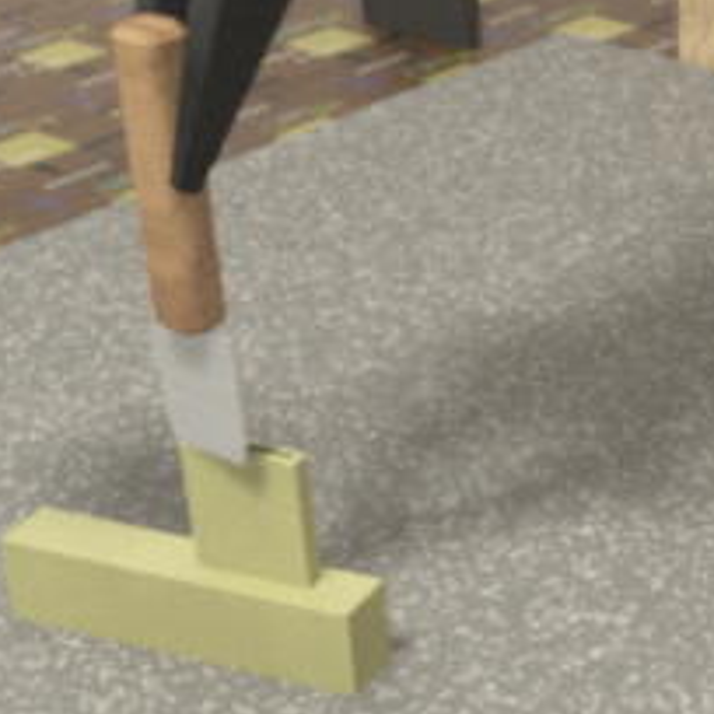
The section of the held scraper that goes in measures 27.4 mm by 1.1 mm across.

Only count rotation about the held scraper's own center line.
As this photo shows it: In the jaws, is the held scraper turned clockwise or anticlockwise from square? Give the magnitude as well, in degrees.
22 degrees anticlockwise
